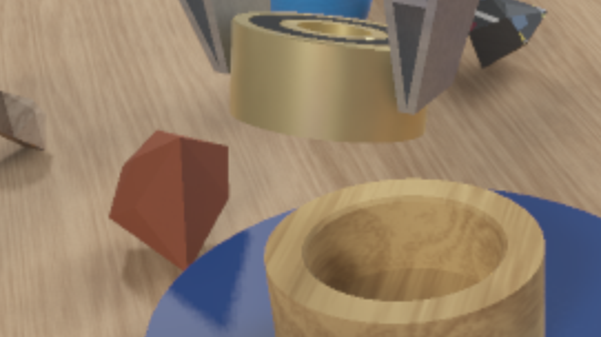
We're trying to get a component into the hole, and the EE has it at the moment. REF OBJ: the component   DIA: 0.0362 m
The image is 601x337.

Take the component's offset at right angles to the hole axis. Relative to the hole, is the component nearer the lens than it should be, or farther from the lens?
Farther
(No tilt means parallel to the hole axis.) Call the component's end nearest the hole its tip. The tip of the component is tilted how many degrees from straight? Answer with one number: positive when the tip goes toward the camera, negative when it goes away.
+14°
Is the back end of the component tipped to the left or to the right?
right
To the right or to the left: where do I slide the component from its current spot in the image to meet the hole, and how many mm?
To the right, 12 mm
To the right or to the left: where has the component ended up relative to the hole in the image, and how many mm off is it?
To the left, 12 mm
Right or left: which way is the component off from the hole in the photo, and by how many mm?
Left, 12 mm
